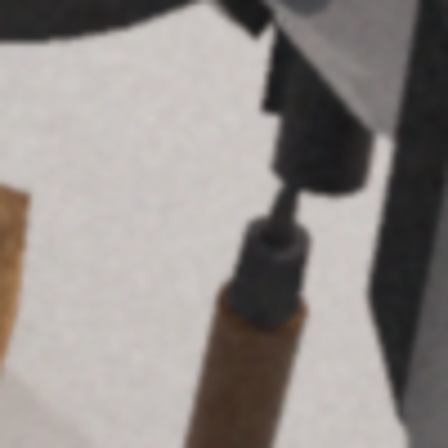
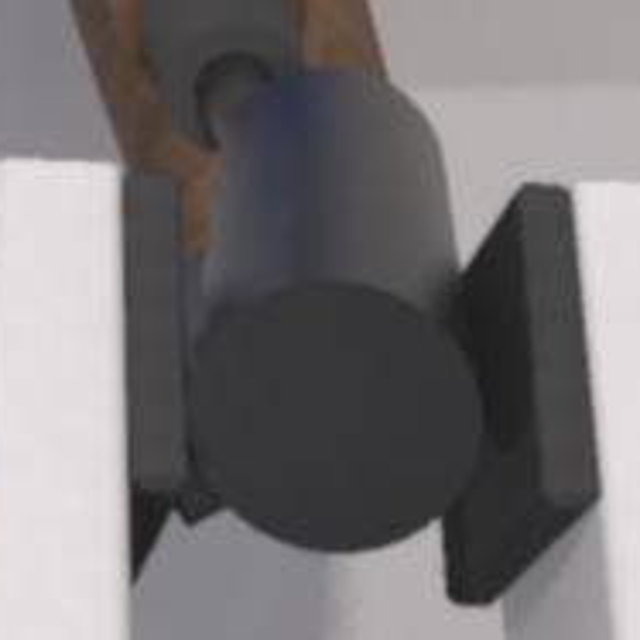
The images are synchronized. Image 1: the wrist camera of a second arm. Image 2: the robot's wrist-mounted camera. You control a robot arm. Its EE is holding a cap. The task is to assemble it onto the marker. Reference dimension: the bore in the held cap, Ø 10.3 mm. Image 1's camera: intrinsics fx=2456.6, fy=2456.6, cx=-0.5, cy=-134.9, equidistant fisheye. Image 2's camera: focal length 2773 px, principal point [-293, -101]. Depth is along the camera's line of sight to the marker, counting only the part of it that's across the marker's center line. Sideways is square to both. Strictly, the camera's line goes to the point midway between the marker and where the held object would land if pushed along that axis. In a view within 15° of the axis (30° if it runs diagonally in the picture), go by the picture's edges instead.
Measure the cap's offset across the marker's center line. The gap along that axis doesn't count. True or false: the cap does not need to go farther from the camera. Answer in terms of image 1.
False
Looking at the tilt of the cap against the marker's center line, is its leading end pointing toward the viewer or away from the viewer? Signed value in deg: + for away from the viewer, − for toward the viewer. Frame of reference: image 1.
-13
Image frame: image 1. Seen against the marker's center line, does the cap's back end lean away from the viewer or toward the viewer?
away
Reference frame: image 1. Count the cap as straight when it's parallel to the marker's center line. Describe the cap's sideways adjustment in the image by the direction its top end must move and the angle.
Right, 2°
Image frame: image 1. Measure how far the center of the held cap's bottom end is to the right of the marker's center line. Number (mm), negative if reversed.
3.1
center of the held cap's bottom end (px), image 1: [319, 176]
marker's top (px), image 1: [288, 192]
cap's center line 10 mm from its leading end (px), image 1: [333, 100]
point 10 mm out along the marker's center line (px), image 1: [303, 127]
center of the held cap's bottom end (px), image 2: [329, 173]
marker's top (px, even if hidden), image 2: [251, 142]
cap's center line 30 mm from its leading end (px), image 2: [332, 373]
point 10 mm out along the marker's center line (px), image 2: [277, 226]
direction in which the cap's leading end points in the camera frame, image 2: [0.21, -0.19, 0.96]
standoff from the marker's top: 4.6 mm
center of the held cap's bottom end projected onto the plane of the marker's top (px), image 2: [316, 136]
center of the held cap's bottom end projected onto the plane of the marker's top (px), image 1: [311, 206]
